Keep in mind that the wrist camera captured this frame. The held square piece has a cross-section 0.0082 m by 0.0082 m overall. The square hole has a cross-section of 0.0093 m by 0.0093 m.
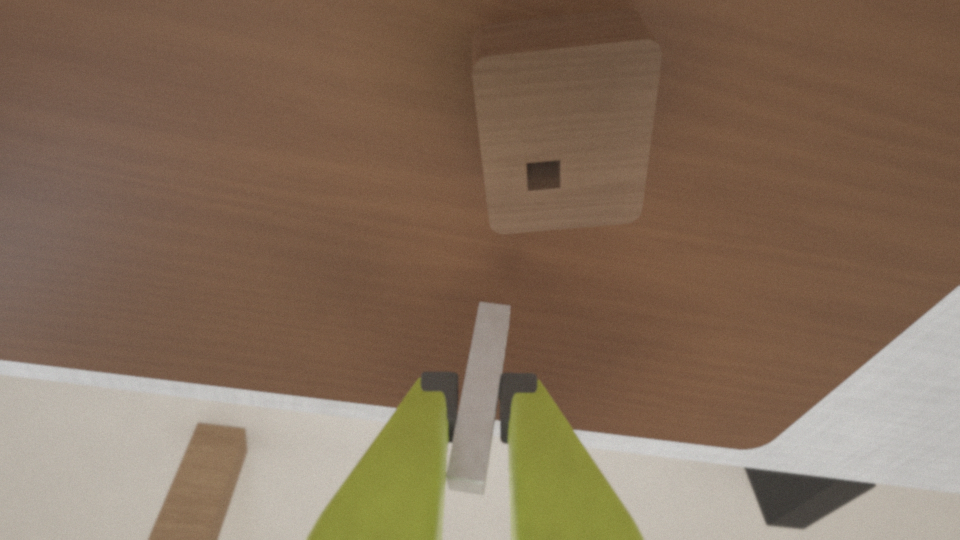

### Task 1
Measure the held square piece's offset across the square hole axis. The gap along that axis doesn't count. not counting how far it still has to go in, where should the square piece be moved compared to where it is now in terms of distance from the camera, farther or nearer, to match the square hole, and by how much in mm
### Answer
nearer, 21.4 mm

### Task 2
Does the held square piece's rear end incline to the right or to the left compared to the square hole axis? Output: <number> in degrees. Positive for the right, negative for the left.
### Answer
-10

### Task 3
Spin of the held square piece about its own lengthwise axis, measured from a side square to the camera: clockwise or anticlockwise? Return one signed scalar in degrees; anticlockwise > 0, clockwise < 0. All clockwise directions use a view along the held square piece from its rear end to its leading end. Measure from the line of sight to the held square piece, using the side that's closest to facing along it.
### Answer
+4

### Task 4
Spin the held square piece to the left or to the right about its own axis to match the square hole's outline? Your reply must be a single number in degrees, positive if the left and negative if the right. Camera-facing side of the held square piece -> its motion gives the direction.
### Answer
+7

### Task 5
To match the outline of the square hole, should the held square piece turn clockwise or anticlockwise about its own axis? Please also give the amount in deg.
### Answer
7 deg anticlockwise

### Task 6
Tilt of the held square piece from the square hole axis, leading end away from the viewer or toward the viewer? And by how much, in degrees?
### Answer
6 deg toward

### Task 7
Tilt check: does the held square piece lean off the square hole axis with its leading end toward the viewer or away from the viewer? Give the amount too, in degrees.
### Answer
6 deg toward
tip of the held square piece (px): [494, 311]
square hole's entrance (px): [543, 176]
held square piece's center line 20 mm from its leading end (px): [483, 377]
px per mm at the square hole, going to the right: 3.6
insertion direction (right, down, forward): [-0.01, -0.69, 0.73]
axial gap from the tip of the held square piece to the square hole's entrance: 29.7 mm
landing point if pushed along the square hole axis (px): [492, 240]
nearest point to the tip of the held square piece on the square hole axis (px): [555, 245]
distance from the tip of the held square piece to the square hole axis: 27.2 mm
